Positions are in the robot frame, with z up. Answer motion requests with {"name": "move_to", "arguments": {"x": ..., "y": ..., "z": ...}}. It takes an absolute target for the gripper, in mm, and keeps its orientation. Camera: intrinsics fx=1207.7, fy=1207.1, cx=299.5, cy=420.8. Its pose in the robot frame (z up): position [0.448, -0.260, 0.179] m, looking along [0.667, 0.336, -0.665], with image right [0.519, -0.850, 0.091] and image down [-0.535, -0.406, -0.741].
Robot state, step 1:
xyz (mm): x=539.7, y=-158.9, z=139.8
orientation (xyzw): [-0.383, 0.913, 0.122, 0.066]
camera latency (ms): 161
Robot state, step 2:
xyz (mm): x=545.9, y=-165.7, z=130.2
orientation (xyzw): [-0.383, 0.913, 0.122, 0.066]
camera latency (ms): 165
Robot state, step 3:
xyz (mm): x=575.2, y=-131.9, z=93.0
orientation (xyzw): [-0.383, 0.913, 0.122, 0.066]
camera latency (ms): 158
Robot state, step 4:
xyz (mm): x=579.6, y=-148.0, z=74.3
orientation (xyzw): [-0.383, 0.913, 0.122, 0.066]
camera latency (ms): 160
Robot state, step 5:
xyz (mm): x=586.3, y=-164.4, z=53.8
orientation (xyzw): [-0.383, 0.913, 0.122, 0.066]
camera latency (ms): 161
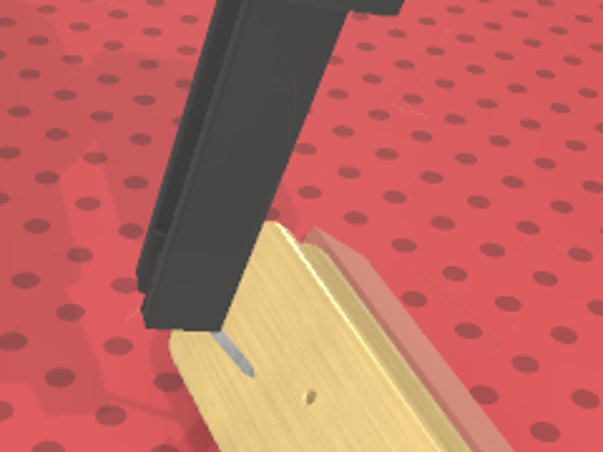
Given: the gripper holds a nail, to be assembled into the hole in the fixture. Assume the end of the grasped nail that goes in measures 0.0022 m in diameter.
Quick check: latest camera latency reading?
161 ms
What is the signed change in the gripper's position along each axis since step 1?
x=46.6, y=-5.5, z=-86.0
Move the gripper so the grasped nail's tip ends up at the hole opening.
{"name": "move_to", "arguments": {"x": 590.8, "y": -174.2, "z": 51.0}}
